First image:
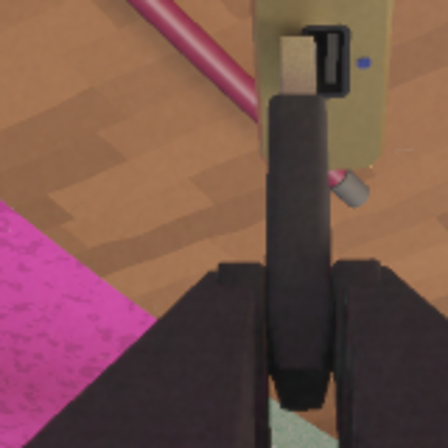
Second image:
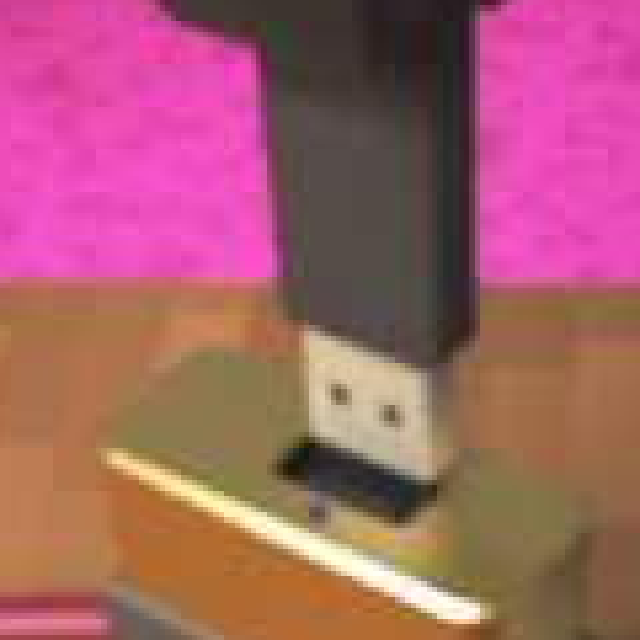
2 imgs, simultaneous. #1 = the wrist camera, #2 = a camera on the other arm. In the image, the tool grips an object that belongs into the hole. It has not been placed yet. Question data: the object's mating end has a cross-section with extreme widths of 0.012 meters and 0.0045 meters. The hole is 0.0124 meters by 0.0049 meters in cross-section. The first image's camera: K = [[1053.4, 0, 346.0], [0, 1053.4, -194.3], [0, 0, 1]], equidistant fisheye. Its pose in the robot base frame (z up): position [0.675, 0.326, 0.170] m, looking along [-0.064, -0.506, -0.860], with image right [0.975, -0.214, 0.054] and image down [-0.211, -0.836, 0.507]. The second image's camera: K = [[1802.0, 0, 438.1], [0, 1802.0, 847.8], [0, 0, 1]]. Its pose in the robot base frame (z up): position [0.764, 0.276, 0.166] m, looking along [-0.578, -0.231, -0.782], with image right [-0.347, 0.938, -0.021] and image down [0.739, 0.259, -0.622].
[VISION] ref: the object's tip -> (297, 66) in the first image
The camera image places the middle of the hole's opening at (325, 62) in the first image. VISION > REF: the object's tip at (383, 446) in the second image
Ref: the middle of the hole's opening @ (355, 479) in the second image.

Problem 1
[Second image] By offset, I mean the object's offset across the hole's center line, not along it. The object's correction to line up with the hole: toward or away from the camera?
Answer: Toward
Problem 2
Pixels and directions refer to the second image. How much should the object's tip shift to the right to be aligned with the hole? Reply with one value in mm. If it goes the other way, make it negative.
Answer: -2.5
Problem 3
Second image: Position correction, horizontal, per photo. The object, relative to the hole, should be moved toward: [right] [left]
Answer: Left
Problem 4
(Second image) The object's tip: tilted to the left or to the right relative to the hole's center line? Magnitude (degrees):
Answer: 0°
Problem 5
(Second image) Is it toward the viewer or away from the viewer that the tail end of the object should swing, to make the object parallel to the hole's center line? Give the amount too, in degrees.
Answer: 1° toward
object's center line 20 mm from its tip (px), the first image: (298, 181)
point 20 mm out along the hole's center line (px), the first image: (331, 175)
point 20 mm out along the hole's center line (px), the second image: (340, 272)
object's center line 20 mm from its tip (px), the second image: (372, 235)
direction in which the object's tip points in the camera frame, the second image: [0.02, 0.63, 0.77]
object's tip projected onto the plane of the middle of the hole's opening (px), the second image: (384, 455)
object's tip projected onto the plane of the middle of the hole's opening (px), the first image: (297, 62)
